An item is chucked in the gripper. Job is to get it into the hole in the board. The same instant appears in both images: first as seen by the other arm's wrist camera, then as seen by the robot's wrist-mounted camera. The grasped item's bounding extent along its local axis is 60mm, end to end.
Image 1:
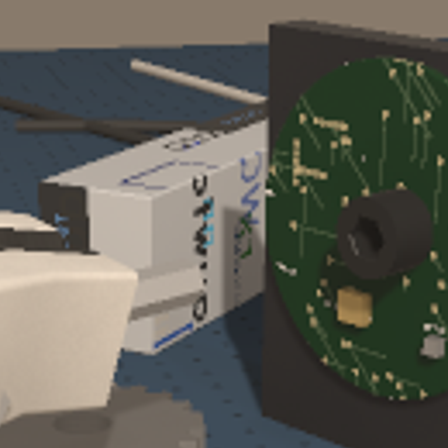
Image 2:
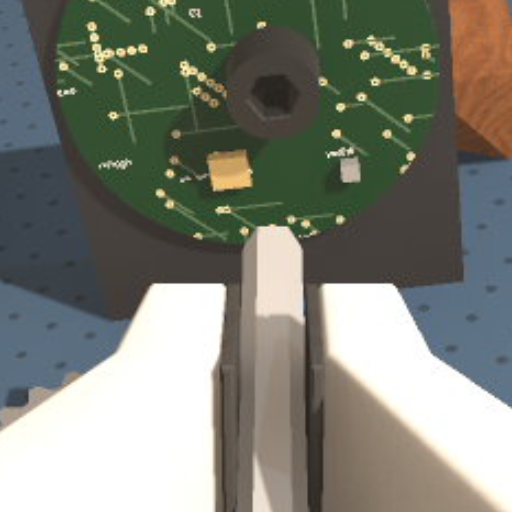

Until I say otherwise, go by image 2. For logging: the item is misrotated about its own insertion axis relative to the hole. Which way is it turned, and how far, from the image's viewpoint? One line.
clockwise 8 degrees

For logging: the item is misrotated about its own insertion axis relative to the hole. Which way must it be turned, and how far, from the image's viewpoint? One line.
counterclockwise 8 degrees

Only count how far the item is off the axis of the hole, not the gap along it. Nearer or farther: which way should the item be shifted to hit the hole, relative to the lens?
Farther
